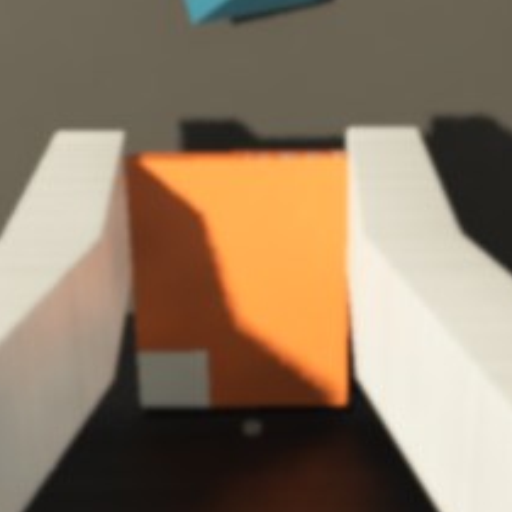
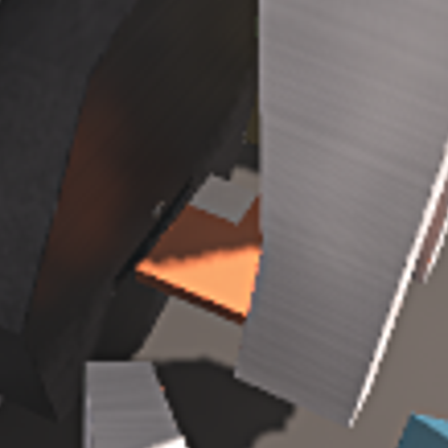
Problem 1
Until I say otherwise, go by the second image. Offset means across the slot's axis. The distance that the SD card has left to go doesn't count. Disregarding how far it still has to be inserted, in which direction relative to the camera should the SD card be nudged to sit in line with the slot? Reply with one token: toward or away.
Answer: away
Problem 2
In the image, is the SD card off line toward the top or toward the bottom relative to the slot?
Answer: Toward the top
